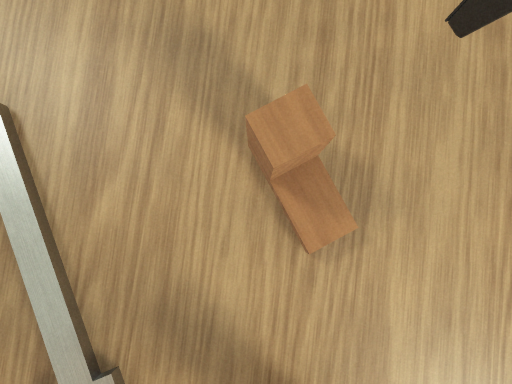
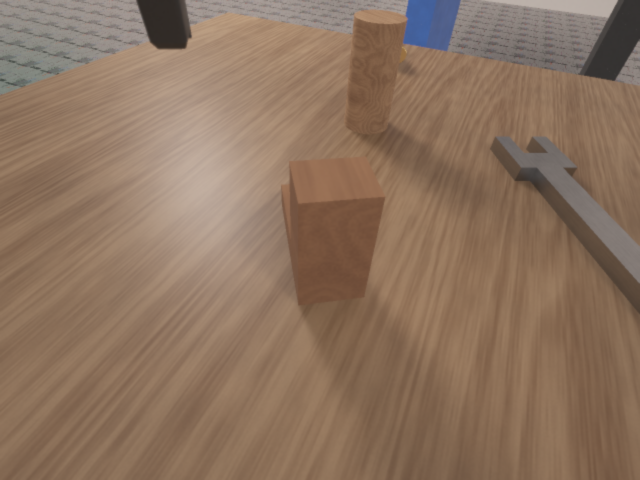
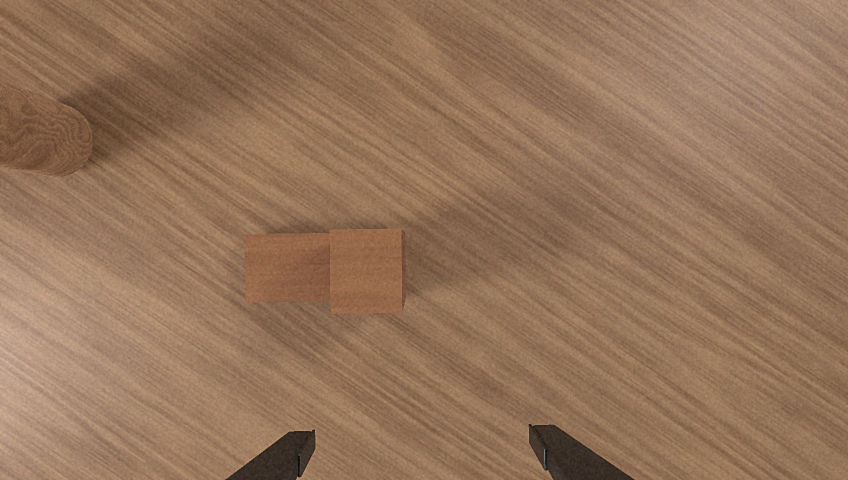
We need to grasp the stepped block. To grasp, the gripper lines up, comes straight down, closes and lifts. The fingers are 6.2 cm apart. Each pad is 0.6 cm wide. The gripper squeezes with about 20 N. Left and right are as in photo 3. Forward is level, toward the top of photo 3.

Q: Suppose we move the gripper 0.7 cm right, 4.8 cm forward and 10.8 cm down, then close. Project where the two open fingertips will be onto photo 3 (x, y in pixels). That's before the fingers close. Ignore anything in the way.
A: (372, 262) and (495, 259)

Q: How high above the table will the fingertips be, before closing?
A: 3.1 cm

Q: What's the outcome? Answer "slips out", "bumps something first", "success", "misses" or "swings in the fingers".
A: bumps something first

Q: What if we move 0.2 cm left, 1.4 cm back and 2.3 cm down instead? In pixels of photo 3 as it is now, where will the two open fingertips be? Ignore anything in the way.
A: (324, 453) and (508, 448)

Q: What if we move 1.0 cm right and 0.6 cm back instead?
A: (348, 460) and (561, 454)
